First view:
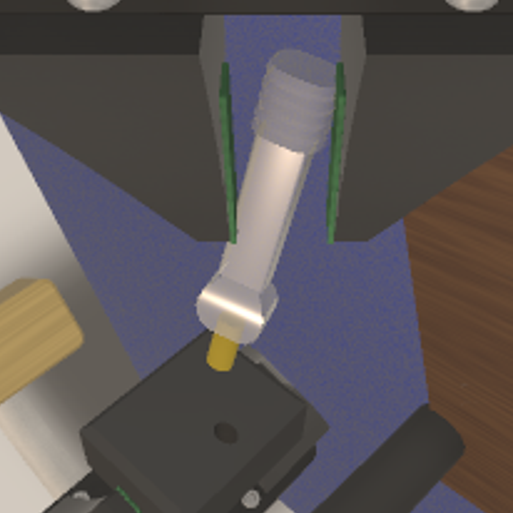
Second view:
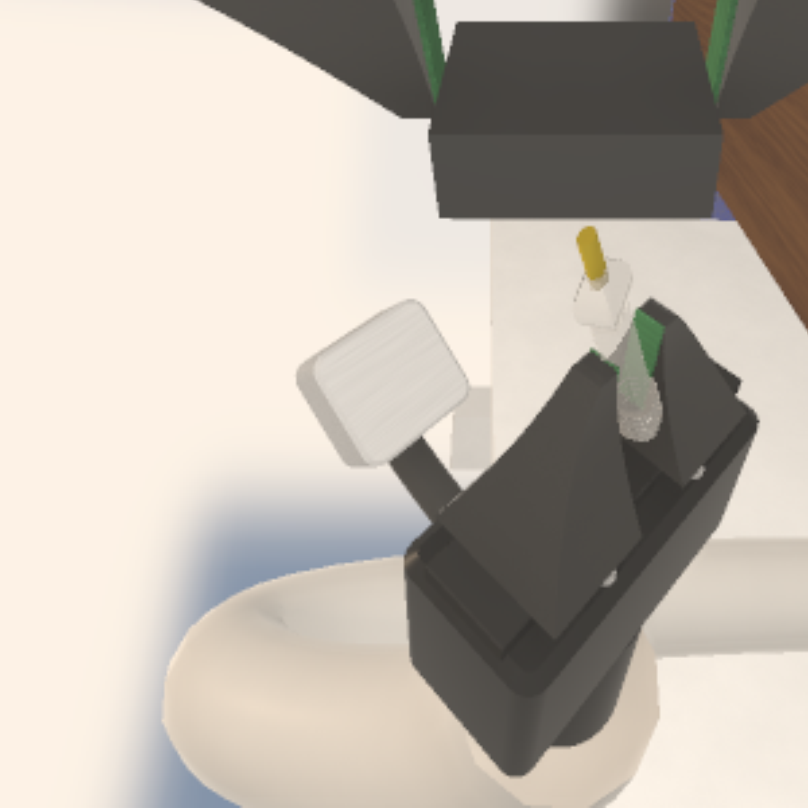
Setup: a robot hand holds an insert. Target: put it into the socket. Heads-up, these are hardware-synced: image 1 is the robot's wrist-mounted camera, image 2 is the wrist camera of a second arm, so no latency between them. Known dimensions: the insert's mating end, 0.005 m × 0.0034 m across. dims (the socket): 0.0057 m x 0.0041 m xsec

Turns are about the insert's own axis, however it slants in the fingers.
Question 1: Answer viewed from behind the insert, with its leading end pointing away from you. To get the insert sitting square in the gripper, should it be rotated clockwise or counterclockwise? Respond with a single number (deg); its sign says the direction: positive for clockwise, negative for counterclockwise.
-20

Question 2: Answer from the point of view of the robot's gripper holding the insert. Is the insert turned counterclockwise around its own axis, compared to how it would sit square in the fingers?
no

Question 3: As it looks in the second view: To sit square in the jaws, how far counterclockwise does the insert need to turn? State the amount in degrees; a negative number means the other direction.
-20
